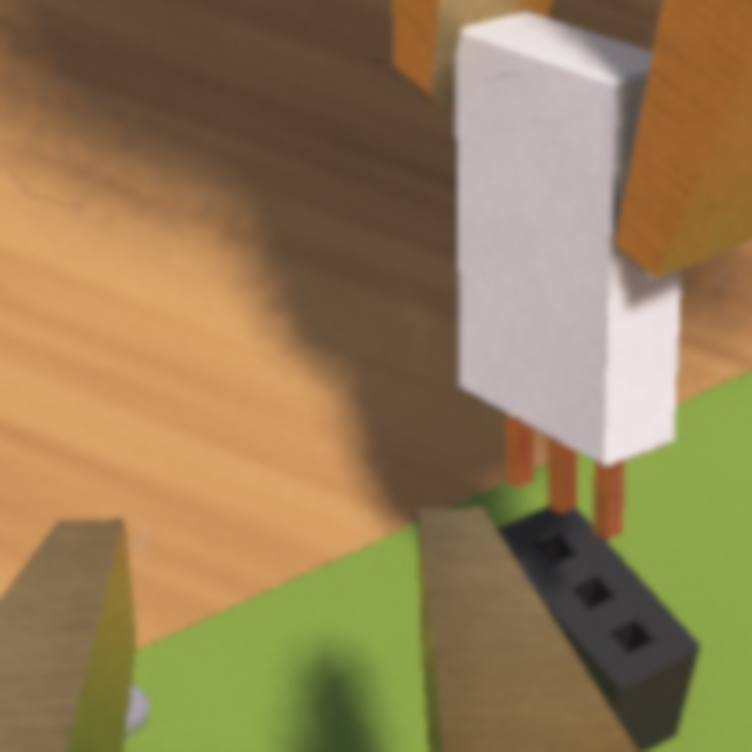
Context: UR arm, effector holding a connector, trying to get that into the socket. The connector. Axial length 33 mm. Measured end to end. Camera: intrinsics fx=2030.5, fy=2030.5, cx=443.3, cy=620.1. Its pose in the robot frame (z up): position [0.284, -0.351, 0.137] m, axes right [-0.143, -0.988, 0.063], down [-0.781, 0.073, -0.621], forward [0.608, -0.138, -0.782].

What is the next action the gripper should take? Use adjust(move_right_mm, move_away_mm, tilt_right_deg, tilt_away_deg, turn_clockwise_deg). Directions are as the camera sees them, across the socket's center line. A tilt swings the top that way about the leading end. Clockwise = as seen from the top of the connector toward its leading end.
adjust(3.4, 3.2, 8, -20, 2)

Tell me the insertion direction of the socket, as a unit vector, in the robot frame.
[0.00, 0.00, -1.00]

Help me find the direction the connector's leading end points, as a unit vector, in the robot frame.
[-0.36, -0.02, -0.93]

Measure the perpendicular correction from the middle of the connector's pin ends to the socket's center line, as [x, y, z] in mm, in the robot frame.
[2.0, -4.2, 0.0]

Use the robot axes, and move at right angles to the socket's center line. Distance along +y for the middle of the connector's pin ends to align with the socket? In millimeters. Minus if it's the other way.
-4.2
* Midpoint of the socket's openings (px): (593, 589)
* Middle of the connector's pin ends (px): (562, 506)
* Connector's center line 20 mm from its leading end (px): (566, 244)
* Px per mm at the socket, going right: 12.8
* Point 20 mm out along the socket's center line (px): (627, 410)
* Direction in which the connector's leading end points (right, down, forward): [0.02, 0.86, 0.51]
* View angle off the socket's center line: 40°
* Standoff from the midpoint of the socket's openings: 12.4 mm
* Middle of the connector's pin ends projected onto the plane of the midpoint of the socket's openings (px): (544, 613)
